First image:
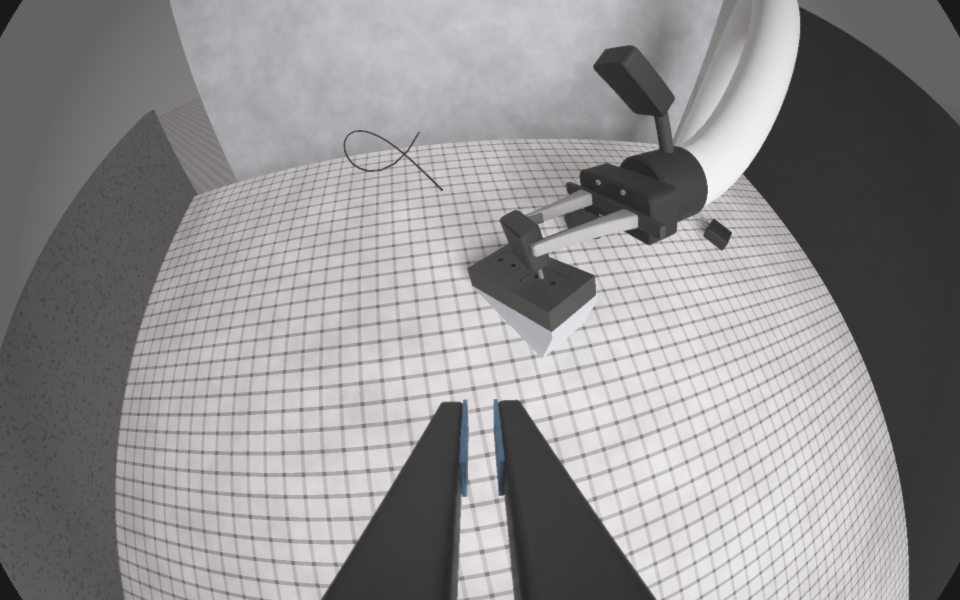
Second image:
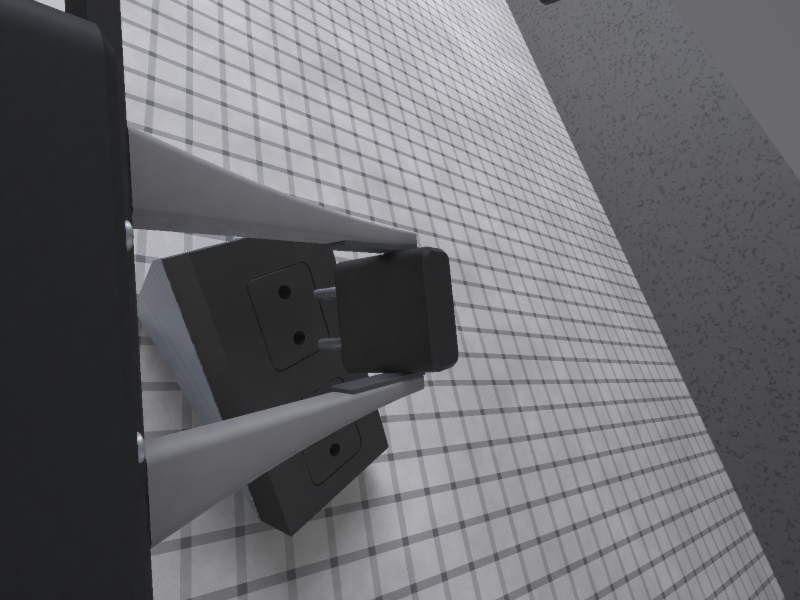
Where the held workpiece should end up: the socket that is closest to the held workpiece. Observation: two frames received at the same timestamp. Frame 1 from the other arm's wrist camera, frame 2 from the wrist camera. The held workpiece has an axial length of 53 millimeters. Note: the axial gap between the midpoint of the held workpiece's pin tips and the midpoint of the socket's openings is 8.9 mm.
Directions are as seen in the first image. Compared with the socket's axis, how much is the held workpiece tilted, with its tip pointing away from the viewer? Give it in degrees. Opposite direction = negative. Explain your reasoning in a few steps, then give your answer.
If it were straight, the held workpiece would be seen about 57° from end-on
It's seen about 50° from end-on
Its rear end leans 57 - 50 = 7° toward the viewer, so its tip points away from the viewer
So: 7
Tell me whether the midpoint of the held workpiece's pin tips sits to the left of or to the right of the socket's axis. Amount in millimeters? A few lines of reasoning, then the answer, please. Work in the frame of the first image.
Tip at x=536, y=272, socket at x=544, y=279
Gap along the axis ≈ 8.9 mm
Pushed straight in, it lands at x=537, y=280
Its miss has a component of 6.9 px to the left
Scale that way ≈ 1.15 px/mm
Offset = 6.9 / 1.15 = 6.0 mm
So: left, 6.0 mm
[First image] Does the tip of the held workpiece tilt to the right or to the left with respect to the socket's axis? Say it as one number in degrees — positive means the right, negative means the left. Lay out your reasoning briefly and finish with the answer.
Tip at x=536, y=272
50 mm back along its center line: x=519, y=225
If it were straight, that would be at x=526, y=219
The difference has a component of 8.6 px to the left
At about 1.29 px/mm, that's 8.6 / 1.29 = 6.7 mm
Its rear end leans asin(6.7 / 50) = 8° that way, so its tip points to the right
So: 8
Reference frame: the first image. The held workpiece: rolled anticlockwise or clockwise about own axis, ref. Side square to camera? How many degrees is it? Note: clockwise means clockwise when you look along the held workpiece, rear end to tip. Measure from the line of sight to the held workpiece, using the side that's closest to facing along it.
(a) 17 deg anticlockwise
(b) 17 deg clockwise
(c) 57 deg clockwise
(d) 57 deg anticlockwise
a
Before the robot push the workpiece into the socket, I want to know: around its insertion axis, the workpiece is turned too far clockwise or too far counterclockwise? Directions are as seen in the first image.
Too far clockwise
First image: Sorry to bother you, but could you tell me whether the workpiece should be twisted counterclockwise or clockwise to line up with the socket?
Counterclockwise
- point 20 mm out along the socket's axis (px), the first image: x=541, y=260
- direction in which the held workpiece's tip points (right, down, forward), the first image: [0.36, 0.67, 0.64]
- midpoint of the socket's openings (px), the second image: x=292, y=315
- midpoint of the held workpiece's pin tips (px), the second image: x=318, y=320
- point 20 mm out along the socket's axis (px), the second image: x=325, y=314
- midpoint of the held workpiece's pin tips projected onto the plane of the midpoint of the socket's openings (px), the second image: x=304, y=320
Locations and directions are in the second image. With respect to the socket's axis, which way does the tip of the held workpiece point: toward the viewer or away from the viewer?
toward
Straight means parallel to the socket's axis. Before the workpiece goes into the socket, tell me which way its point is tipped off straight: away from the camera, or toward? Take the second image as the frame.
Toward
